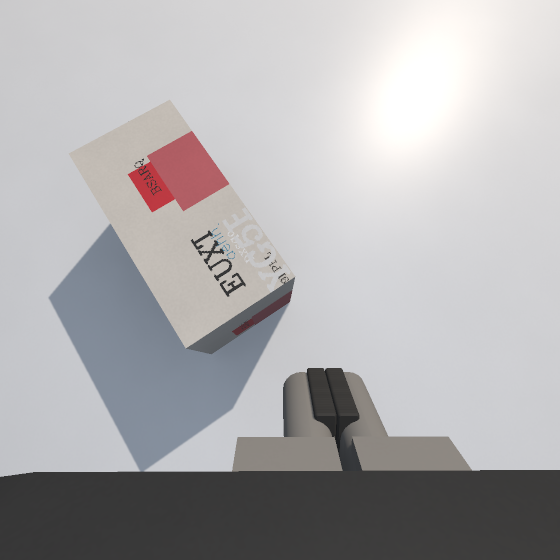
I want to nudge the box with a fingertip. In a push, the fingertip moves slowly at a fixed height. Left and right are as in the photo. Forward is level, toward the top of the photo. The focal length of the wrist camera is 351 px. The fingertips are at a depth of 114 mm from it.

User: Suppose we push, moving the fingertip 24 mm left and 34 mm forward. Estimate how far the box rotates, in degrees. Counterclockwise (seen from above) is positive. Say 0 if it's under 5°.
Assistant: 0

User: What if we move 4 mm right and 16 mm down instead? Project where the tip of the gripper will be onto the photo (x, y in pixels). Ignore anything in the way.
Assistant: [328, 392]

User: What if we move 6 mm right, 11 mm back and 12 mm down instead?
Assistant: [338, 427]

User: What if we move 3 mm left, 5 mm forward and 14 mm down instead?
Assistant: [309, 377]

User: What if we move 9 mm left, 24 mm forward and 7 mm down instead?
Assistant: [293, 323]

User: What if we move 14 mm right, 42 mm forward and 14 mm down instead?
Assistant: [352, 281]

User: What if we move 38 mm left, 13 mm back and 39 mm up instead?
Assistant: [168, 478]
